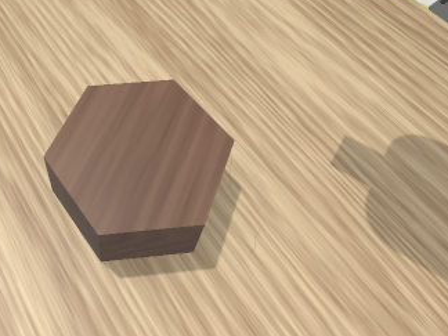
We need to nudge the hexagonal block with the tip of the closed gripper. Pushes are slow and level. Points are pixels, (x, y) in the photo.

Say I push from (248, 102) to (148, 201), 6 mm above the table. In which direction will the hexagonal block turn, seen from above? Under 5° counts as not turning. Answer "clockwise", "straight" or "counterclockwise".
clockwise
